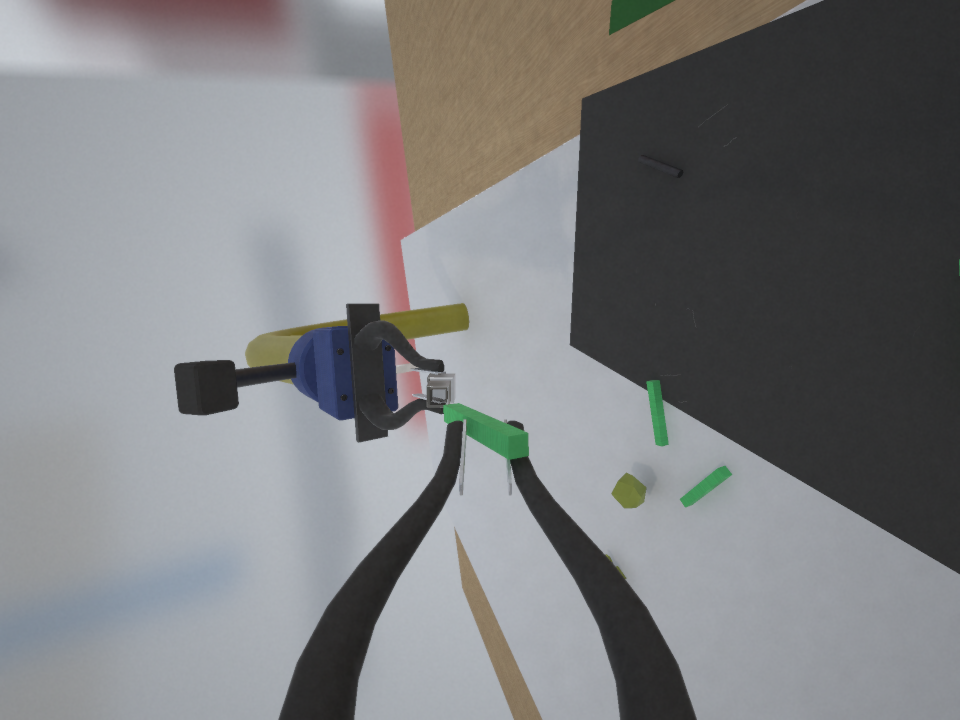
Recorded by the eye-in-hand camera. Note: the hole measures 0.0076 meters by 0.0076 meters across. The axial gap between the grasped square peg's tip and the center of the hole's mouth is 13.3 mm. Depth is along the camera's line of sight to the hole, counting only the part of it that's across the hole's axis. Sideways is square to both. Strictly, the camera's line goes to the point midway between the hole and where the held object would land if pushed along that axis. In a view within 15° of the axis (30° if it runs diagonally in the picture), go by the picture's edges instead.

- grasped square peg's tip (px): (451, 412)
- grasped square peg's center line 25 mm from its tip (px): (475, 424)
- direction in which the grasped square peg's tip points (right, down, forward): [-0.44, -0.07, 0.90]
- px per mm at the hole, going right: 2.1
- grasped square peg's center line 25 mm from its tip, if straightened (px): (446, 432)
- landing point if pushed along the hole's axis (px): (454, 403)

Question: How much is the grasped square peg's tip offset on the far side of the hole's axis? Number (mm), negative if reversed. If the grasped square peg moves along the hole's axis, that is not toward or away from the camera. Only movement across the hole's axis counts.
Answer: 0.2

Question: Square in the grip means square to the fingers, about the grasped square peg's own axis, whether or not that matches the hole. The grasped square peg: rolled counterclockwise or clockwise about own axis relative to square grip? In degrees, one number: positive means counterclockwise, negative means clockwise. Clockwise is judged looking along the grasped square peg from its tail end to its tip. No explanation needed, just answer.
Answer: 1

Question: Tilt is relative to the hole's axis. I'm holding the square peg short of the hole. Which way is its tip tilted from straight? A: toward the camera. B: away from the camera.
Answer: B

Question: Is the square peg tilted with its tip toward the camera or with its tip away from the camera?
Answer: It's tilted 15° with its tip away from the camera.

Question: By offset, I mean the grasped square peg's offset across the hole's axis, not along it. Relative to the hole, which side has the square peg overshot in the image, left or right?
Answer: Right

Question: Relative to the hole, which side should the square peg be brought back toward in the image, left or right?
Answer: Left

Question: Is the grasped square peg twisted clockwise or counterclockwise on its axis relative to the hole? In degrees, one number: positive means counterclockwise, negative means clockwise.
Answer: 1

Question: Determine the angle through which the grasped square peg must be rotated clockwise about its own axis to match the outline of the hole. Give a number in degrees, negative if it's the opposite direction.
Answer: 1

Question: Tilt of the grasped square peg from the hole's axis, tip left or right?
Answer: left
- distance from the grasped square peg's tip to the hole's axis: 8.4 mm
